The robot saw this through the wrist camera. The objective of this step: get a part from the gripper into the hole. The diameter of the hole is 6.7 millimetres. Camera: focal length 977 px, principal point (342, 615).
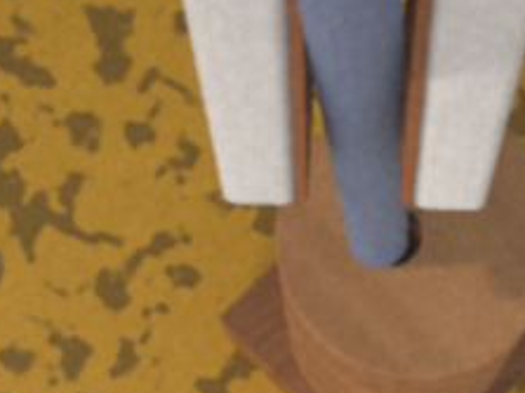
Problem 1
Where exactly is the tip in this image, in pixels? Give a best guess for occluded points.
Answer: (378, 238)
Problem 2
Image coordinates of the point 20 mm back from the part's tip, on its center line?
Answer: (369, 163)
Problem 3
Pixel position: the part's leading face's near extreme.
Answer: (374, 264)
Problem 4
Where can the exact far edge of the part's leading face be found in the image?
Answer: (381, 213)
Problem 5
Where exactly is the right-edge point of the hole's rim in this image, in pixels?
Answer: (422, 239)
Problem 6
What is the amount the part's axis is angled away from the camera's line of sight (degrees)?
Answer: 18
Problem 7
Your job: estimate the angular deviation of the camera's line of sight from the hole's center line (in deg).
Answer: 22
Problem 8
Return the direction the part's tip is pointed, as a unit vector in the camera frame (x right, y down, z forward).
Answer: [0.07, -0.06, 1.00]
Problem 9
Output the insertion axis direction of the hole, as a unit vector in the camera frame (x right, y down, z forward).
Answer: [-0.01, 0.00, 1.00]
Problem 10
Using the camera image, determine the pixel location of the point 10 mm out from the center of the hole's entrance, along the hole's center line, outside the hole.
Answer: (397, 194)
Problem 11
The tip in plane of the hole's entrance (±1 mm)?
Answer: yes
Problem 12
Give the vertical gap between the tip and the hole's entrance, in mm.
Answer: 0.4
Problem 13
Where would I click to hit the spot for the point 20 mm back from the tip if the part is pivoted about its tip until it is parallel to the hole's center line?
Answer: (388, 149)
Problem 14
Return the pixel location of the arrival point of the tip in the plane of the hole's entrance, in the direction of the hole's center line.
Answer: (377, 240)
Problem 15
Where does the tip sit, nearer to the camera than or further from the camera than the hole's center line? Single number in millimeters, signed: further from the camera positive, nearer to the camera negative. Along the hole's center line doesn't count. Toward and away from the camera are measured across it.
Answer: -0.8
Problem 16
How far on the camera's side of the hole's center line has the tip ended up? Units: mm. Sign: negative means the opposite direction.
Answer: 0.8
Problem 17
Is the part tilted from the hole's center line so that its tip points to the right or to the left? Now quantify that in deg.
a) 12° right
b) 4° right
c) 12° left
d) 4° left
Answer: b
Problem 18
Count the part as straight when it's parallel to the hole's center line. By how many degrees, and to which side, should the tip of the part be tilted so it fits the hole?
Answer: 4° to the left
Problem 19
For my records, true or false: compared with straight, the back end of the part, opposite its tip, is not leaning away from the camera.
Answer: True
